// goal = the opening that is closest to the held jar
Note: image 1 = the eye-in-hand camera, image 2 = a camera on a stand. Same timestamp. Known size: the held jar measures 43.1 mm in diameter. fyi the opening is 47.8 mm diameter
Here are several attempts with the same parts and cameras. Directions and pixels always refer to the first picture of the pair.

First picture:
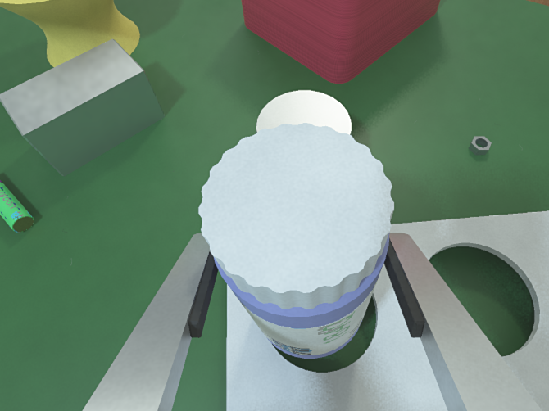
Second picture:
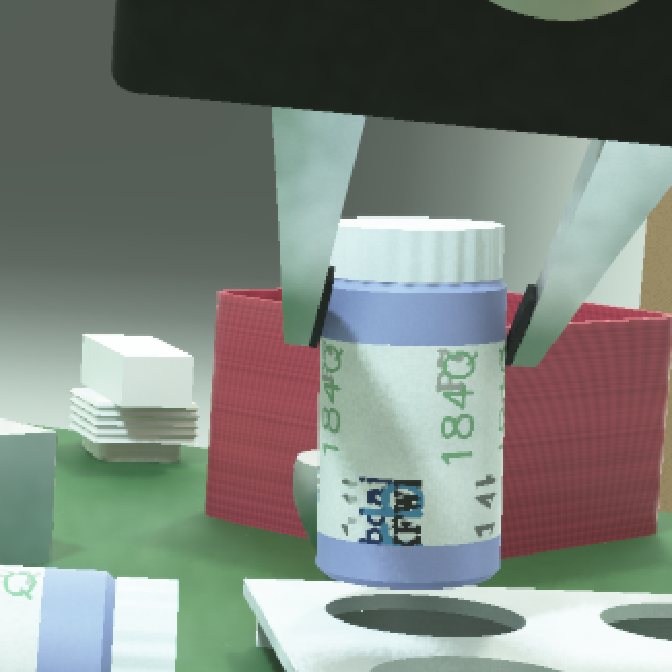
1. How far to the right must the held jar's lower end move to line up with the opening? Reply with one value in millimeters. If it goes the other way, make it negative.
5
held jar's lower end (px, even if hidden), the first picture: (308, 300)
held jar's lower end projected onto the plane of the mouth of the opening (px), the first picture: (308, 306)

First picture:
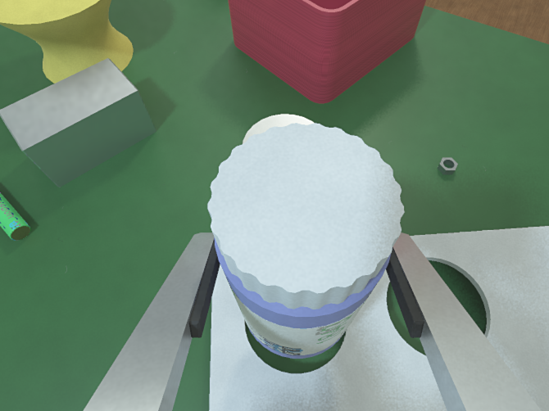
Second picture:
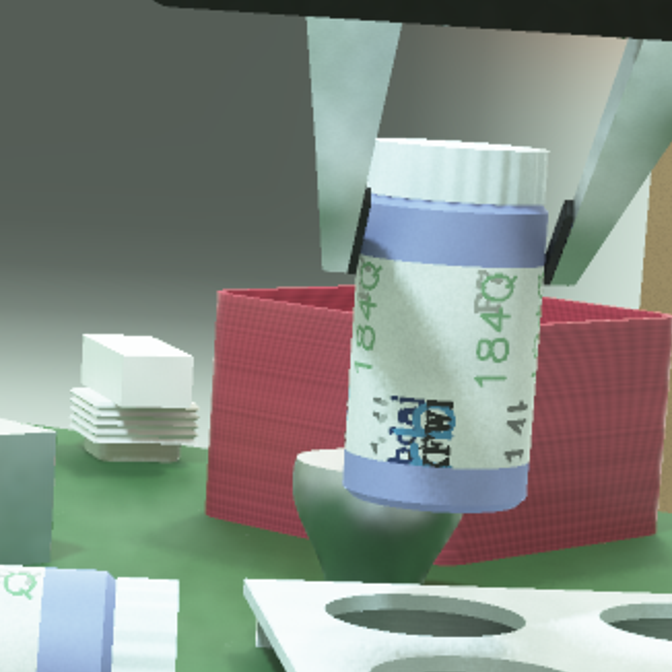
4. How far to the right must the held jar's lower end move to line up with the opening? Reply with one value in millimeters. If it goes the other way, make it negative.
0
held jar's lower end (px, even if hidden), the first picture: (297, 300)
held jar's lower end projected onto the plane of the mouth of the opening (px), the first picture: (295, 316)

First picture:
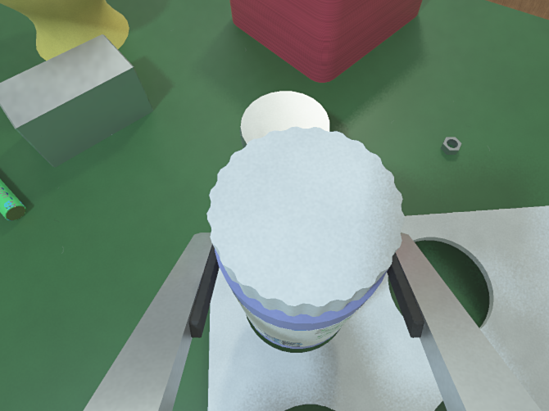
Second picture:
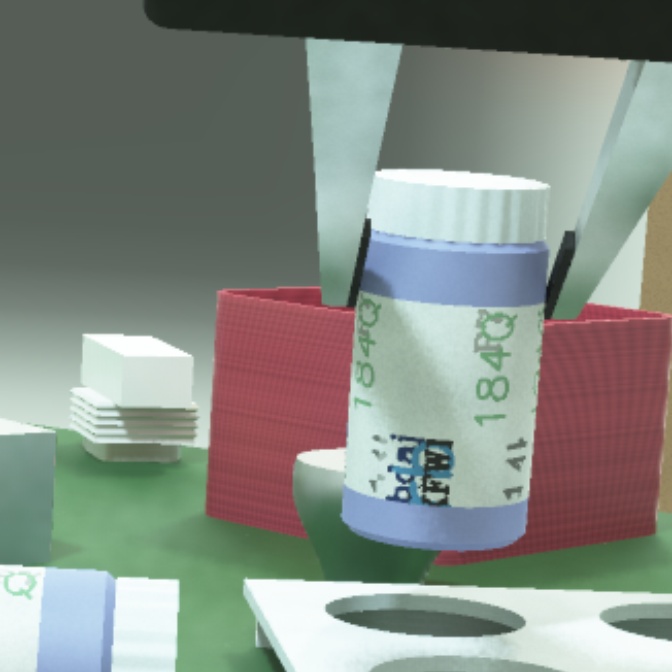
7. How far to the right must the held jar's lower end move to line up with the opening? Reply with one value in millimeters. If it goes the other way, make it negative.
0
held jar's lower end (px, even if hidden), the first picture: (297, 291)
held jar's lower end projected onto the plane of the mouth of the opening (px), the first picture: (296, 303)
